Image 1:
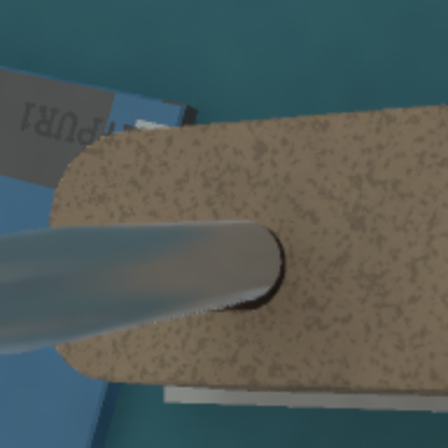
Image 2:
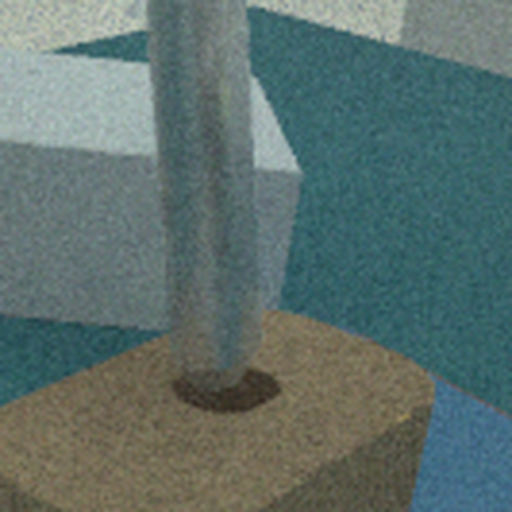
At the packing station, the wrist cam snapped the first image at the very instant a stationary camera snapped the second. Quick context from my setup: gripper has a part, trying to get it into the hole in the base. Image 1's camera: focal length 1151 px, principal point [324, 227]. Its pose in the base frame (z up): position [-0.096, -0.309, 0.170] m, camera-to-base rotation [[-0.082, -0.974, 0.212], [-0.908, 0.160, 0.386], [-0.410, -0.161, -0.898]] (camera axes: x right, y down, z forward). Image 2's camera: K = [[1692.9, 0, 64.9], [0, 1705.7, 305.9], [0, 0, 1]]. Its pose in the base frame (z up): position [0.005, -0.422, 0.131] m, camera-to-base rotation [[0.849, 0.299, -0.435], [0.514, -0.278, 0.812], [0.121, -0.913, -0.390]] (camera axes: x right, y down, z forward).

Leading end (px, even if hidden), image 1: [237, 264]
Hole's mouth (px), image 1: [229, 267]
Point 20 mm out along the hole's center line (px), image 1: [145, 244]
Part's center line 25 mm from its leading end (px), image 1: [148, 275]
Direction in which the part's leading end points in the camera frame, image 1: [0.31, -0.02, 0.95]
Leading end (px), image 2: [219, 376]
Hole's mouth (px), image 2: [226, 387]
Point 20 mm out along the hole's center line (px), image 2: [252, 240]
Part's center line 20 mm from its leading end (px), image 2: [209, 224]
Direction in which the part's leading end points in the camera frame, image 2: [0.09, 0.93, 0.36]
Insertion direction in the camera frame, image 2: [-0.12, 0.91, 0.39]
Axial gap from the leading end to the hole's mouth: 2.3 mm
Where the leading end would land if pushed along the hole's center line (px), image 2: [216, 392]
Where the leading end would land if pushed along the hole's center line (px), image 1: [246, 266]
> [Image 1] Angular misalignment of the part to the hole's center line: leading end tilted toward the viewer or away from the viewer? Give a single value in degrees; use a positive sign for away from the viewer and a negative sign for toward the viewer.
+9
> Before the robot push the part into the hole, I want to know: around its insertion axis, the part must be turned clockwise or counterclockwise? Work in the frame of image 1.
Clockwise
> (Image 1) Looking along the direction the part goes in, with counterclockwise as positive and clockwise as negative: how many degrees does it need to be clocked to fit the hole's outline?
-14°
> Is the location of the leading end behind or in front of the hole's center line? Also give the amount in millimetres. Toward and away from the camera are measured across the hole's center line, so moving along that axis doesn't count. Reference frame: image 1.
2.4 mm in front
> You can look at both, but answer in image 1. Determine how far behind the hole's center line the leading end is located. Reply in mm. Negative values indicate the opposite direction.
-2.4
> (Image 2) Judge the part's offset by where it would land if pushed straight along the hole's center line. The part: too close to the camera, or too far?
Too close
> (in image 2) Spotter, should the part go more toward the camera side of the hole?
No
